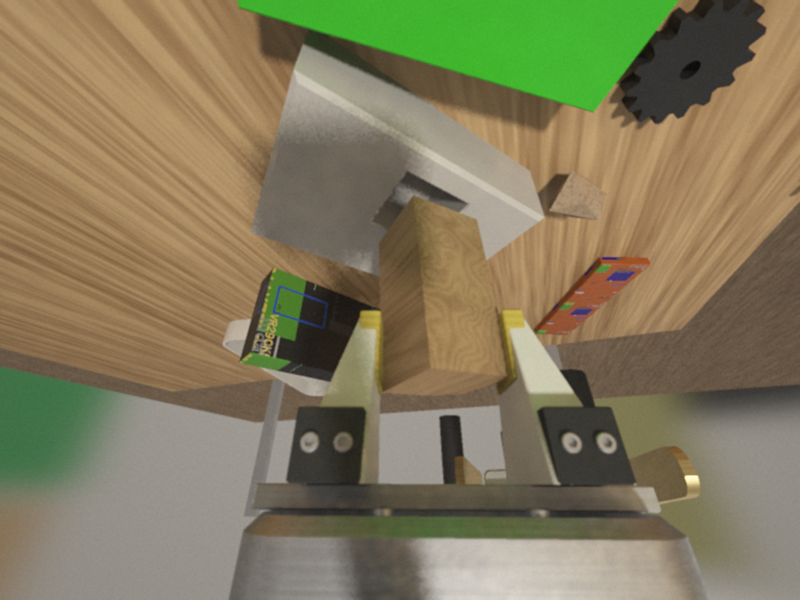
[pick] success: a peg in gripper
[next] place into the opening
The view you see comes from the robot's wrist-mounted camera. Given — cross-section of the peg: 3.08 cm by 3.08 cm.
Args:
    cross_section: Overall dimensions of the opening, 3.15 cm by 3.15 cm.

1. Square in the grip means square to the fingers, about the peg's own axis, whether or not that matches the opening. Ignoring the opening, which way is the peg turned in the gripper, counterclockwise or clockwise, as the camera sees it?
It's turned clockwise in the gripper.
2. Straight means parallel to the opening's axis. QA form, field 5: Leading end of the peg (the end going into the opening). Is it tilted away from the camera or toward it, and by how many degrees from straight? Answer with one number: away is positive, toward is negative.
-2°
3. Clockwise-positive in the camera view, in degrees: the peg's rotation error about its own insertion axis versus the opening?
-3°
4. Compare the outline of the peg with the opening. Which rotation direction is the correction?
Clockwise
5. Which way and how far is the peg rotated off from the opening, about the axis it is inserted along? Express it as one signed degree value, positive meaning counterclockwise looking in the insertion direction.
+3°
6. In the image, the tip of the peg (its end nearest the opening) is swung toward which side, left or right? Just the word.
left
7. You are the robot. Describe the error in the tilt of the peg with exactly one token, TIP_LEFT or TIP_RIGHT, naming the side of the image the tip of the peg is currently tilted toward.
TIP_LEFT
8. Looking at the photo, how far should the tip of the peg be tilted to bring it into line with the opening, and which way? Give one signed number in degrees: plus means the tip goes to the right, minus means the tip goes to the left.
3°
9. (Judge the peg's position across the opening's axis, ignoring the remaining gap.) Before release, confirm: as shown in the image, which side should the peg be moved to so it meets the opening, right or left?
Left
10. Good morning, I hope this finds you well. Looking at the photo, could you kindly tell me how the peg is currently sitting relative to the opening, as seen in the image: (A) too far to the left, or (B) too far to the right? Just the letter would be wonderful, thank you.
B
